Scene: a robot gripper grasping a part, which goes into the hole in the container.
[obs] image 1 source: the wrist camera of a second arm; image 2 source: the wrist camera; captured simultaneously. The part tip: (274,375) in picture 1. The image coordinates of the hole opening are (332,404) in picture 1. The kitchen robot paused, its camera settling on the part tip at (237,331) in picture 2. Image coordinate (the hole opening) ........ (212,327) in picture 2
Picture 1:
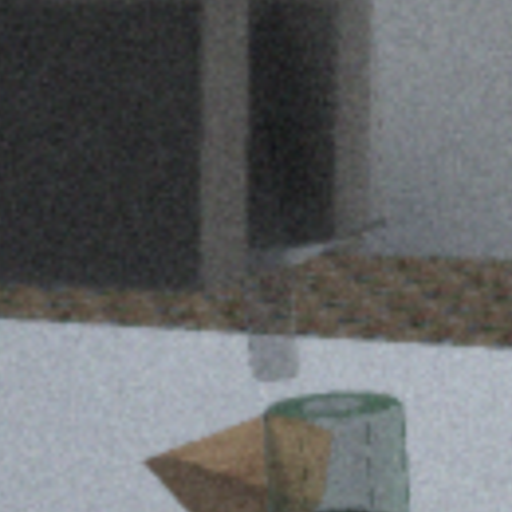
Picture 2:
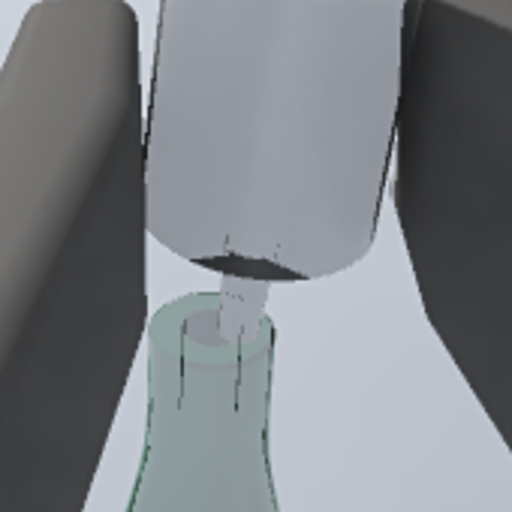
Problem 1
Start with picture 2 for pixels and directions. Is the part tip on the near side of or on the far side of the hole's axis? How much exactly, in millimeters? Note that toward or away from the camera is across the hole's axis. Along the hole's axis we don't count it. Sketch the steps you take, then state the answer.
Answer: Picture 2: tip at (237,331), hole at (212,327)
Picture 1: tip at (274,375), hole at (332,404)
Let g be the gap along the axis, d the offset away from picture 2's camera, and s the offset to the right in picture 2
s ≈ 2.1 mm
In picture 2 it looks -0.2 mm out along the axis: 0.79 g + 0.61 d - 0.01 s = -0.2
In picture 1 it looks -4.2 mm across the axis (right is positive): 0.92 d - 0.4 s = -4.2
Solving: g = 2.6 mm, d = -3.7 mm
Answer: 3.7 mm to the near side
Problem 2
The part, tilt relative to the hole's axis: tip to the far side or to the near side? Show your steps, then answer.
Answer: Tip at (237,331)
20 mm back along its center line: (271,120)
If it were straight, that would be at (250,122)
The difference has a component of 3.5 px to the far side
At about 6.7 px/mm, that's 3.5 / 6.7 = 0.5 mm
Its rear end leans asin(0.5 / 20) = 1° that way, so its tip points to the near side
Answer: near side
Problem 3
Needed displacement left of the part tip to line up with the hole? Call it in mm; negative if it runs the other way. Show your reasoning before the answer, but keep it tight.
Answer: Tip at (237,331), hole at (212,327)
Gap along the axis ≈ 2.6 mm
Pushed straight in, it lands at (236,356)
Its miss has a component of 25.6 px right
Scale that way ≈ 11.9 px/mm
Offset = 25.6 / 11.9 = 2.2 mm
Answer: 2.2
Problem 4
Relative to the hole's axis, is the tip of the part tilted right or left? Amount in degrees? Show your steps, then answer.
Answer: Tip at (237,331)
20 mm back along its center line: (271,120)
If it were straight, that would be at (250,122)
The difference has a component of 20.6 px right
At about 13.22 px/mm, that's 20.6 / 13.22 = 1.6 mm
Its rear end leans asin(1.6 / 20) = 5° that way, so its tip points left
Answer: 5° left
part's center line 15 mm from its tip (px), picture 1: (260,181)
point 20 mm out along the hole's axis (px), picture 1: (316,143)
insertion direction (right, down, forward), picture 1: [0.06, 0.99, 0.11]
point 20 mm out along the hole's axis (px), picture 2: (222,125)
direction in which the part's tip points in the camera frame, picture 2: [-0.10, 0.85, 0.52]
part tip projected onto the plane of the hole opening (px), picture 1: (276,409)
